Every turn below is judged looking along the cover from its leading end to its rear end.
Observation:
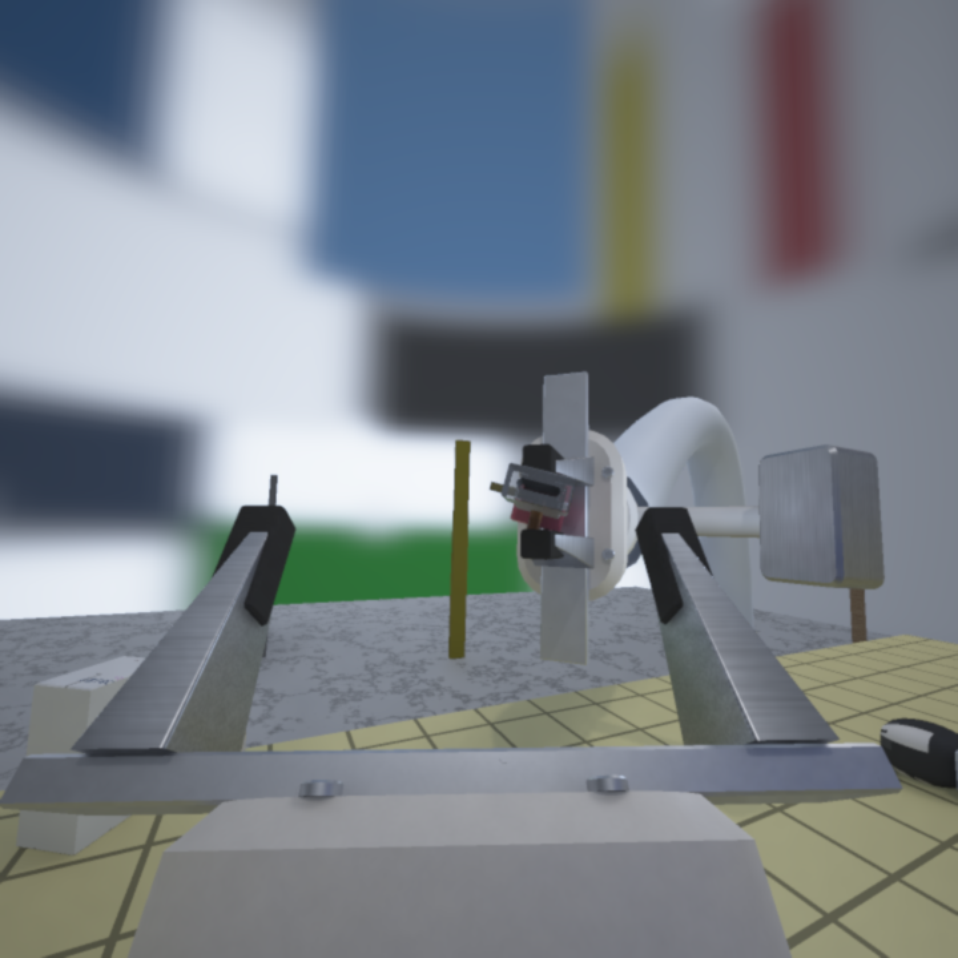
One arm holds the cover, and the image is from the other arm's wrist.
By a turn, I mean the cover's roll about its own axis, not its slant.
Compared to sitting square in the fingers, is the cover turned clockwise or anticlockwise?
clockwise
